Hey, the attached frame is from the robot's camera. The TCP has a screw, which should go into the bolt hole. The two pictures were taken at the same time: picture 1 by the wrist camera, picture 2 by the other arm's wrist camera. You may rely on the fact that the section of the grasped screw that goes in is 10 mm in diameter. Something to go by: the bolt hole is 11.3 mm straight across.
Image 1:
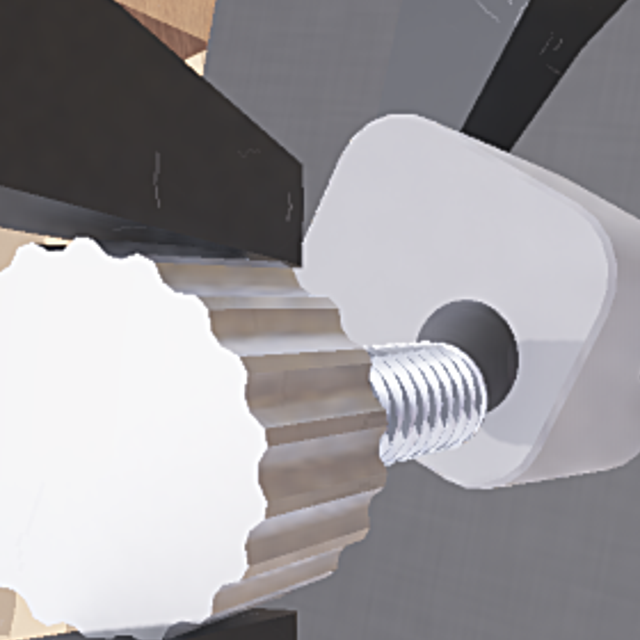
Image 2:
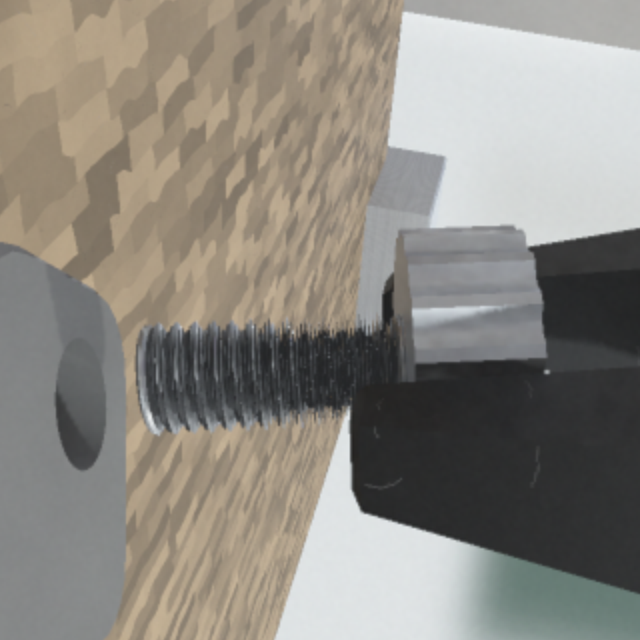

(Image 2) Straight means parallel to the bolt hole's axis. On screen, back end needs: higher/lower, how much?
Lower, 2°
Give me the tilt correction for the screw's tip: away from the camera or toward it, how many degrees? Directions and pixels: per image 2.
Away from the camera, 5°
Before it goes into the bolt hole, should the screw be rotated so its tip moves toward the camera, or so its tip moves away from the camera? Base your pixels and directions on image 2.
It should be rotated so its tip moves away from the camera.
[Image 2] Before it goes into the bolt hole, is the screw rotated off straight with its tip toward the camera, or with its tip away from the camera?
It's rotated with its tip toward the camera.
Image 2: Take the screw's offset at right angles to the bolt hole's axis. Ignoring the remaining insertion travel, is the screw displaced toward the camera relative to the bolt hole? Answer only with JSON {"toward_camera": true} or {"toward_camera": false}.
{"toward_camera": false}
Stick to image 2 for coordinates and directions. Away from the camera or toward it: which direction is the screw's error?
Away from the camera.
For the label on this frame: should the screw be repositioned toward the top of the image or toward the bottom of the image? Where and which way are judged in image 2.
Bottom
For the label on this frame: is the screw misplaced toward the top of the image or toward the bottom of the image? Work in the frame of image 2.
Top
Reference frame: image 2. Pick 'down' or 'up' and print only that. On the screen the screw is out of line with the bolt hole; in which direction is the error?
up
